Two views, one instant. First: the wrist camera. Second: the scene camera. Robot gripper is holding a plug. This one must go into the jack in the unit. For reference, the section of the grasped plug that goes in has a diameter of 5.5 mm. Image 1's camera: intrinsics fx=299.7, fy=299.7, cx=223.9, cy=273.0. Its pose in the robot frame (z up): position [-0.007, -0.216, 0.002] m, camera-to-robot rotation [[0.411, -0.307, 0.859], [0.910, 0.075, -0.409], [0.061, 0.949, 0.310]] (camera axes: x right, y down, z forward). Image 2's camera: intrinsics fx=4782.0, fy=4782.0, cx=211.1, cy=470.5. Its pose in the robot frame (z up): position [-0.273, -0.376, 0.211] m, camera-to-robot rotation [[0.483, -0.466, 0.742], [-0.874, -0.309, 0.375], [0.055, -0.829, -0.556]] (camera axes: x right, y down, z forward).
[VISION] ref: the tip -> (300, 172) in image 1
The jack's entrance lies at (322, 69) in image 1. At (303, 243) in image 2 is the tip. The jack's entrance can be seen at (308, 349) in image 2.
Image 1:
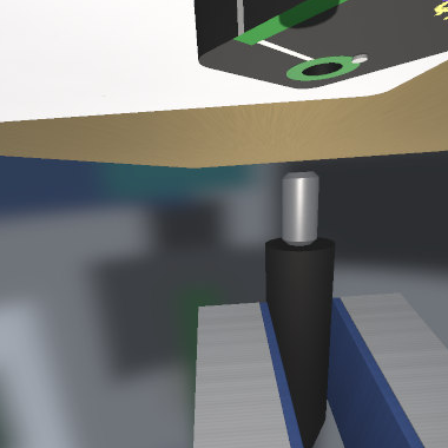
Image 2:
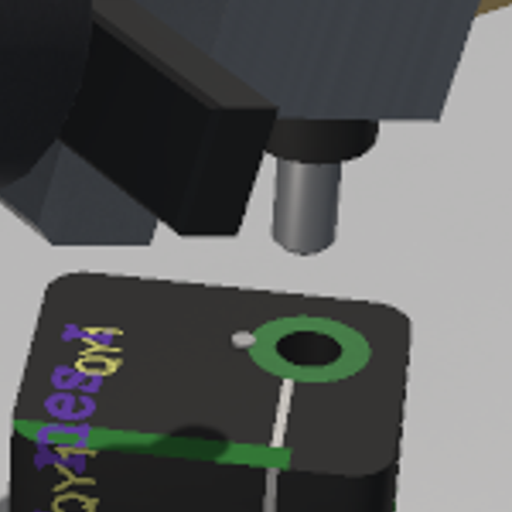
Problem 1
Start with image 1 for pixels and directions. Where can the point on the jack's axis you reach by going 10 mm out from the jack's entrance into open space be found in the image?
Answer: (319, 140)
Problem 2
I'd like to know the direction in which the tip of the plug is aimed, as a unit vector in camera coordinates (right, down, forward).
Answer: [-0.06, -0.95, -0.31]
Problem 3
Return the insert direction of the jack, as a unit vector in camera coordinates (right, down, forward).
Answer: [-0.06, -0.95, -0.31]
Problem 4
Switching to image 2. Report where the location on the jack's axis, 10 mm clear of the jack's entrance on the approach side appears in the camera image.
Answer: (316, 252)
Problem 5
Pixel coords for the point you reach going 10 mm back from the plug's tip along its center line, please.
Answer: (310, 141)
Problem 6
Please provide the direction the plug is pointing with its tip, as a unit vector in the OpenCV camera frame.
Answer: [-0.05, 0.83, 0.56]
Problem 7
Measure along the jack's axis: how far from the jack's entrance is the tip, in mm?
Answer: 15 mm
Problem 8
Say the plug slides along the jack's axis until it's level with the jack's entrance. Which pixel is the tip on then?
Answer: (291, 389)
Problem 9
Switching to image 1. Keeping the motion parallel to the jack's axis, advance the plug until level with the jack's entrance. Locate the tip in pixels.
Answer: (302, 58)
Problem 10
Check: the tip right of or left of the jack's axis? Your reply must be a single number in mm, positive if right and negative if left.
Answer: -3
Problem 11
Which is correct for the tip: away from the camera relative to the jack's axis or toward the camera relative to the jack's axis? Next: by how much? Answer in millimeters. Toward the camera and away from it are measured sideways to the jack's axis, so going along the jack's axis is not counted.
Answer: Toward, 6 mm
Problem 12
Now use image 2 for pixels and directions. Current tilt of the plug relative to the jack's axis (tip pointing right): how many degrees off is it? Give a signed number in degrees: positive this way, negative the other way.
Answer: 0
